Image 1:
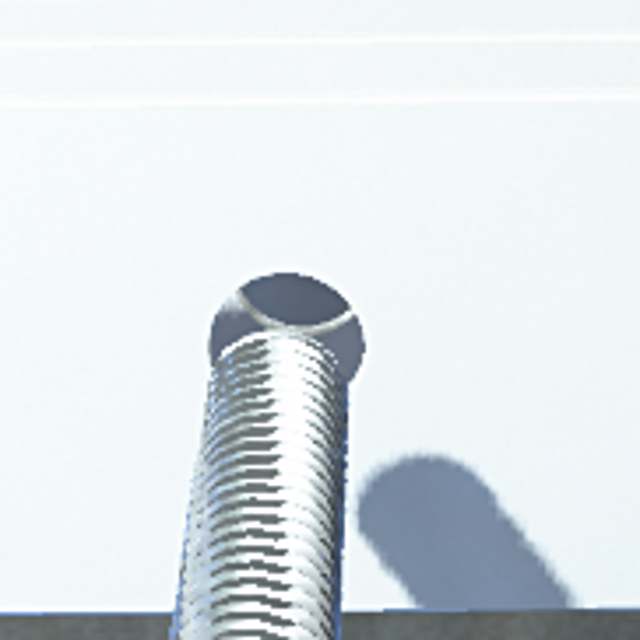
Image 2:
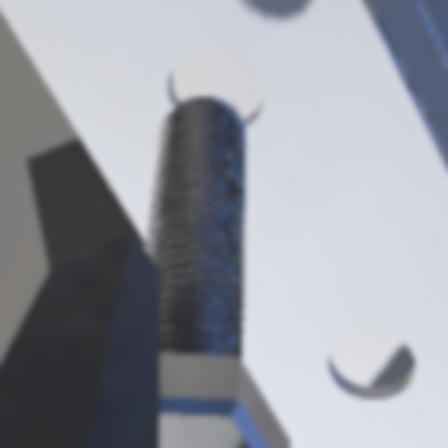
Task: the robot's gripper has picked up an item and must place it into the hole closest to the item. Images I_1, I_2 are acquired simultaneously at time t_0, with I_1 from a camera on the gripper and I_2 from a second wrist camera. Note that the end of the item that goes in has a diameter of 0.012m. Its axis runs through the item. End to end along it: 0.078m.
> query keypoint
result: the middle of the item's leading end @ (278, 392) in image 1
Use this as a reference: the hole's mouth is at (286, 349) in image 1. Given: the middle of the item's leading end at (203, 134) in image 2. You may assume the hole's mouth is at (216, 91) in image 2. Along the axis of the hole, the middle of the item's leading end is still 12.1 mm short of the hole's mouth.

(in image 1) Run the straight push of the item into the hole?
No. Tilt the item's tail end 2 degrees left and 8 degrees to the near side, pivoting on its leading end. Then slide it straight in.
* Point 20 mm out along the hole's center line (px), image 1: (273, 421)
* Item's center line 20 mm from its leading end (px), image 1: (267, 506)
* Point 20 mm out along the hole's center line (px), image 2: (193, 163)
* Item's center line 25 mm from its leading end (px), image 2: (197, 221)
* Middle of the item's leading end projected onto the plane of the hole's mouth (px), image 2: (216, 92)
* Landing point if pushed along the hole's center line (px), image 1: (285, 350)
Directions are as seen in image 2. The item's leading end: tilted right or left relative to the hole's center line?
Left
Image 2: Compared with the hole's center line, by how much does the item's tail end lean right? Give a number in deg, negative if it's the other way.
5
